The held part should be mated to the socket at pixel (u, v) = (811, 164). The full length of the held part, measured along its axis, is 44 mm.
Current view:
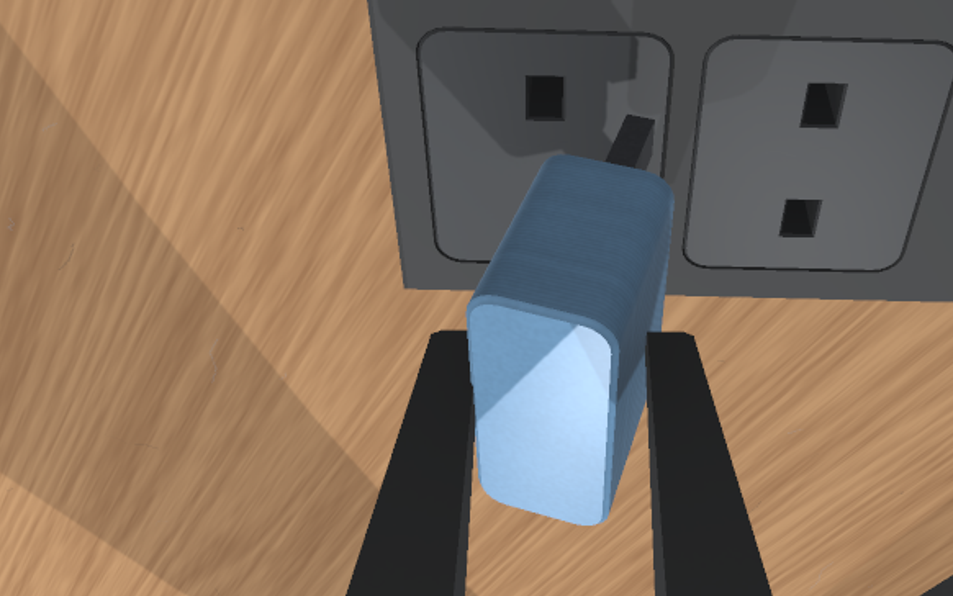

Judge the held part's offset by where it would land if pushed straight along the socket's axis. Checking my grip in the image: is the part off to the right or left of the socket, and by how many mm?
Left, 26.2 mm
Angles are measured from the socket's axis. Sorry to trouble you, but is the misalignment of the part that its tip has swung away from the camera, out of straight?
Yes
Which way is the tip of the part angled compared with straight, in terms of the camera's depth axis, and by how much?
Away from the camera, 3°
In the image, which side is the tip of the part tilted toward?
Right
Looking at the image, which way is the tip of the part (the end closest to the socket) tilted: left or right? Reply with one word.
right
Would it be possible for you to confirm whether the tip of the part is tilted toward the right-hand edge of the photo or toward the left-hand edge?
It is tilted toward the right-hand edge.
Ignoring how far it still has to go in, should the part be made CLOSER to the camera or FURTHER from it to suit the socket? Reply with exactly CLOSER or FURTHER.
FURTHER
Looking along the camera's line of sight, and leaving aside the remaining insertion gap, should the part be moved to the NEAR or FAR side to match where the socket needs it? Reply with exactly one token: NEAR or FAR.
FAR
